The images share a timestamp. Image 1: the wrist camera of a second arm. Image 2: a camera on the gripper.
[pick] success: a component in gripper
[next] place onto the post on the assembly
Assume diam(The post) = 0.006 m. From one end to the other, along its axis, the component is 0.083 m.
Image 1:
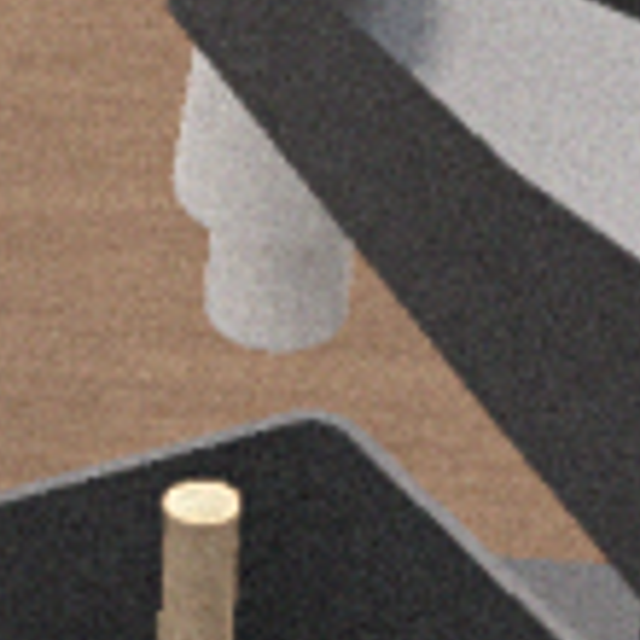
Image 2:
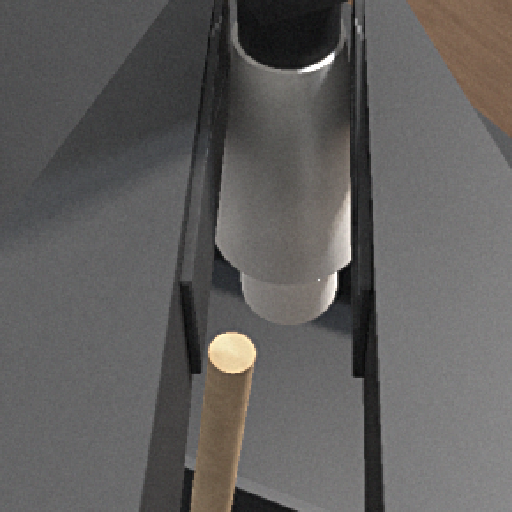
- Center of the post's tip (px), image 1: (202, 502)
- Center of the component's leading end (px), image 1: (277, 308)
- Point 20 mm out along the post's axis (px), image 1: (212, 287)
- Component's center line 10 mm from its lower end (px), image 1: (283, 204)
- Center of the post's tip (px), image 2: (232, 352)
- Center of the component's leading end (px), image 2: (289, 284)
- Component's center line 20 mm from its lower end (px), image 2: (289, 174)
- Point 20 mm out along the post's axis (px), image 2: (246, 248)
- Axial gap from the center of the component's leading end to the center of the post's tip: 16.7 mm
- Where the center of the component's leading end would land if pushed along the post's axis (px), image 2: (273, 369)
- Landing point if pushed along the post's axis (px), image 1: (266, 486)
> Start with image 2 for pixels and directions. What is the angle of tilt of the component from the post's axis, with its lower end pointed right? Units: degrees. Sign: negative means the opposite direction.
6
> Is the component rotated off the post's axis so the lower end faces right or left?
Right
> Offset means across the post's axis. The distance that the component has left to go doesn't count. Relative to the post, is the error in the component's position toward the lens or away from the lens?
Toward the lens
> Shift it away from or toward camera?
Away
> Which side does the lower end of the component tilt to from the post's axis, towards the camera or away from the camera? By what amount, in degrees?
6° away
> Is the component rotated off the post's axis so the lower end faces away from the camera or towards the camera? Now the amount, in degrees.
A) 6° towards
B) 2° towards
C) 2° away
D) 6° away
D
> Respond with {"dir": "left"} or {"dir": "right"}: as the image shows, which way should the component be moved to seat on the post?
{"dir": "left"}
